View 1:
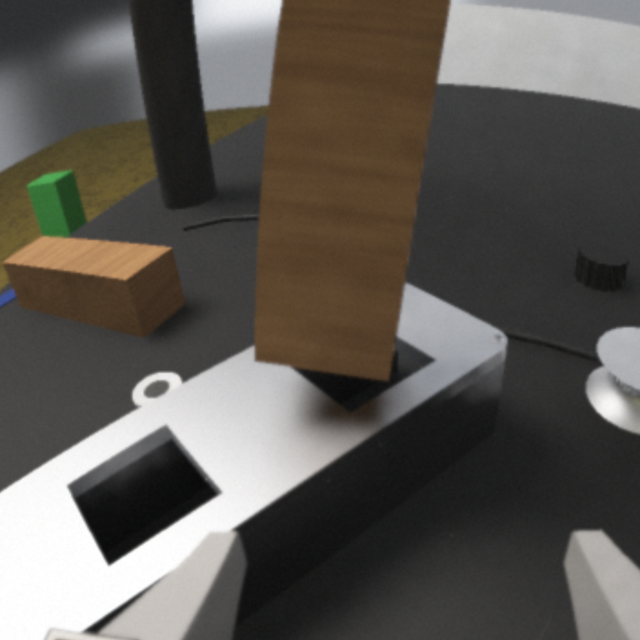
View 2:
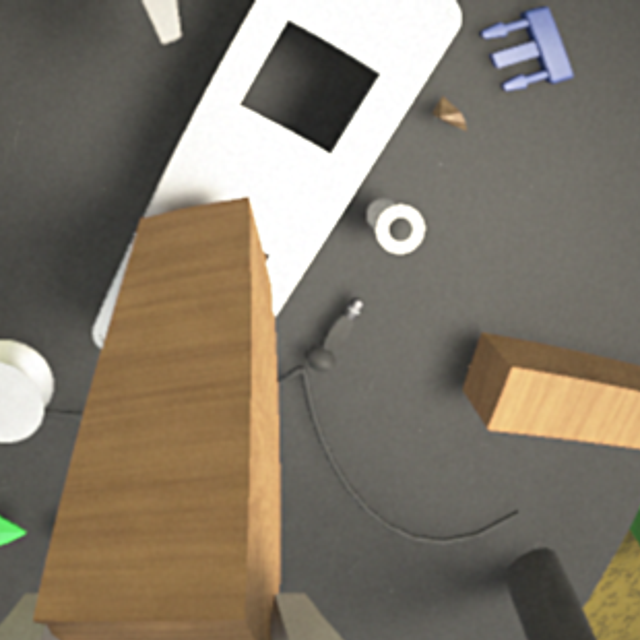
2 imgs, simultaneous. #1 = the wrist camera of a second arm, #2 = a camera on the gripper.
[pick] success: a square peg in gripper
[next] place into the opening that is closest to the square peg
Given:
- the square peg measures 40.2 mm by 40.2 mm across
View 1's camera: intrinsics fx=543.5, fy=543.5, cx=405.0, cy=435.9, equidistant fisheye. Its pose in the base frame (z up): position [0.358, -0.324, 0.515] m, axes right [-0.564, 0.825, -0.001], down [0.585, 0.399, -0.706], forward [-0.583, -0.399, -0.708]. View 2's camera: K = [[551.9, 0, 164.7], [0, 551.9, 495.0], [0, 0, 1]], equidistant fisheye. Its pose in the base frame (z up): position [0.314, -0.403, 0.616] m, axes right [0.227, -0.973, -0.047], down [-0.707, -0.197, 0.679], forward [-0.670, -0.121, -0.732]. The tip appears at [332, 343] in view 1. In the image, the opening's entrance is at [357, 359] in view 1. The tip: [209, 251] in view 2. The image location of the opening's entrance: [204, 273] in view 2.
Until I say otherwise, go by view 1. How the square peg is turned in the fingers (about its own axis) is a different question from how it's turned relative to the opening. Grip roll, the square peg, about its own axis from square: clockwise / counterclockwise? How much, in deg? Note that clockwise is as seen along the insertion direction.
18.1 degrees counterclockwise

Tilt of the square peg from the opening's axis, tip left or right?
left

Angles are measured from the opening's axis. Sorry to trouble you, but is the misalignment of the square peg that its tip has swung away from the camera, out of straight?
No

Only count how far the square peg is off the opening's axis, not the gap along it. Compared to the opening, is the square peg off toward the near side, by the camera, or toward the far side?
Toward the near side, 13 mm.

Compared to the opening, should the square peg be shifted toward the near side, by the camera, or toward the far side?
Toward the far side, 13 mm.

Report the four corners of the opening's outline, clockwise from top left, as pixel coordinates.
[280, 359], [363, 316], [437, 360], [350, 412]

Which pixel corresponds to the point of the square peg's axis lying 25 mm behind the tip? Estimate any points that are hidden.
[339, 269]

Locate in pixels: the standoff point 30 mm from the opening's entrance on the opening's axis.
[352, 286]

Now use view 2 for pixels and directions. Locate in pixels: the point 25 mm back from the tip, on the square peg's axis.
[205, 288]

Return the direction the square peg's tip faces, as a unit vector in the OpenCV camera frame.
[0.11, -0.83, 0.55]

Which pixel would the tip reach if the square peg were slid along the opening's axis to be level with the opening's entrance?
[208, 239]

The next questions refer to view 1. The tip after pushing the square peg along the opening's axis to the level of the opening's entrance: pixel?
[336, 383]
